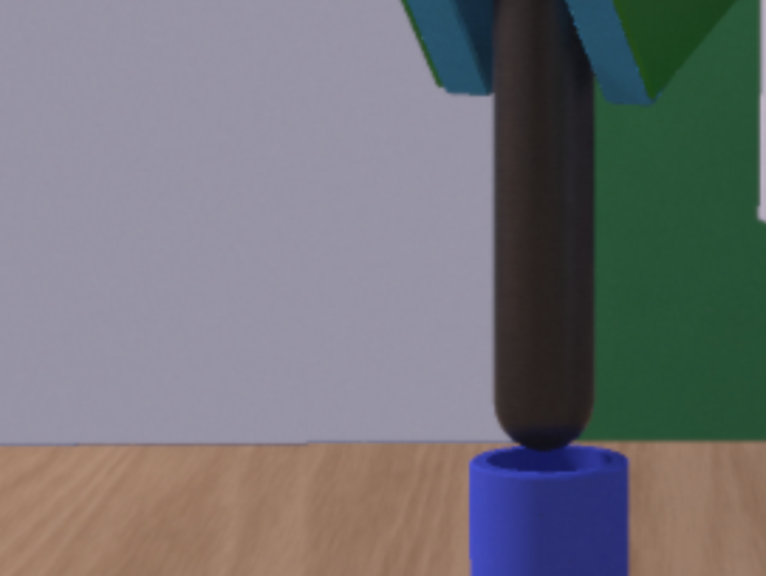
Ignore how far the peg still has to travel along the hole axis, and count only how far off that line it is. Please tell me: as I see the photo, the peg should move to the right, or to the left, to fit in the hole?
To the right
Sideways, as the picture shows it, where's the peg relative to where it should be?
Too far left
